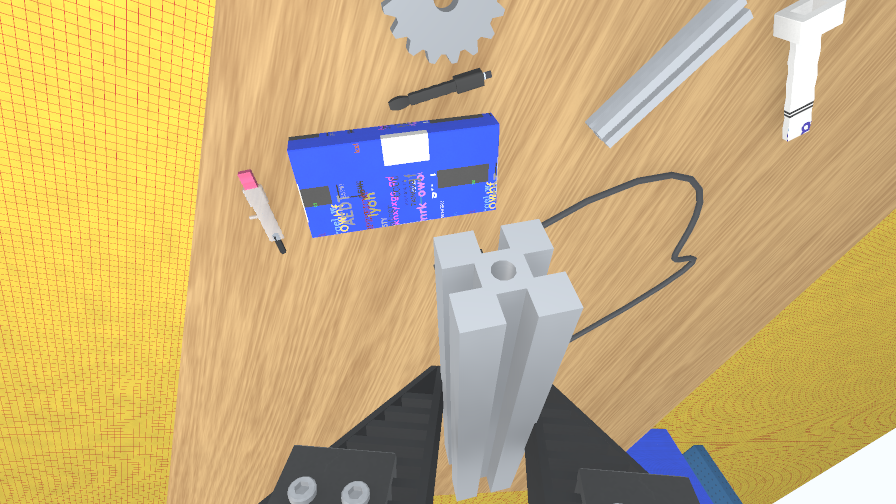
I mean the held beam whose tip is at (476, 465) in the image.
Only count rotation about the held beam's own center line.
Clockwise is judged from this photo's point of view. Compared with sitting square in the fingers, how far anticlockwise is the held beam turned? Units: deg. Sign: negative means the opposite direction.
17.5
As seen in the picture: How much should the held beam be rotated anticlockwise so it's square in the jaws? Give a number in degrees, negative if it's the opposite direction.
-17.5
